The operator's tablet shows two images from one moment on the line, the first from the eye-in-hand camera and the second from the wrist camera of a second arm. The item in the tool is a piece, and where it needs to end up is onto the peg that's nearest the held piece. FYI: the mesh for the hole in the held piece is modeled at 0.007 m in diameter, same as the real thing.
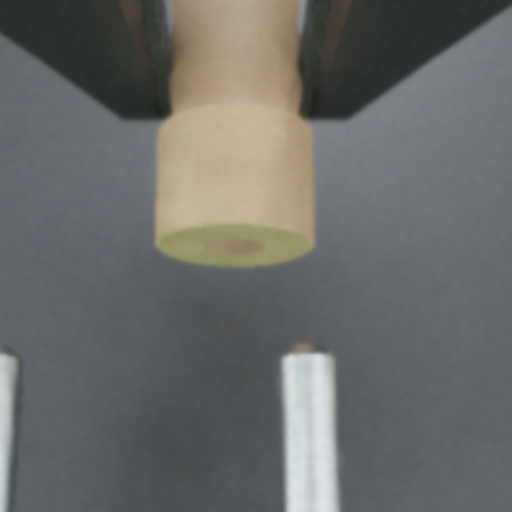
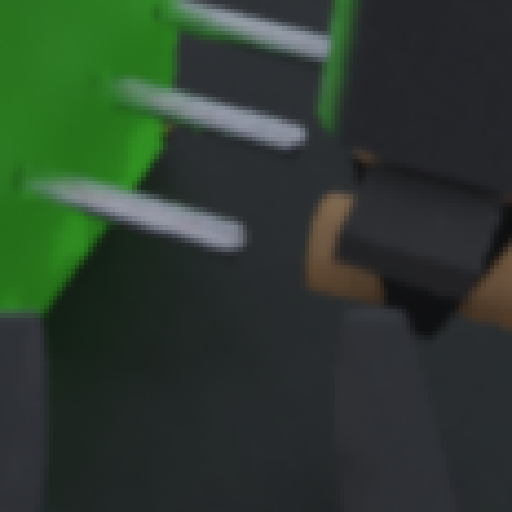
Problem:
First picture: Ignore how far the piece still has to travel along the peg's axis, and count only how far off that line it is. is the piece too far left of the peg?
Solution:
yes
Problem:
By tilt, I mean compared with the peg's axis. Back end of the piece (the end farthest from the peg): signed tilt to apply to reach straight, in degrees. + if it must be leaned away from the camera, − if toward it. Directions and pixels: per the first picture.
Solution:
5°
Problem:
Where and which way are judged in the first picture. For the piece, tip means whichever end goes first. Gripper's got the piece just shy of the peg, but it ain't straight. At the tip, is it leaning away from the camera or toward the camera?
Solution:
Away
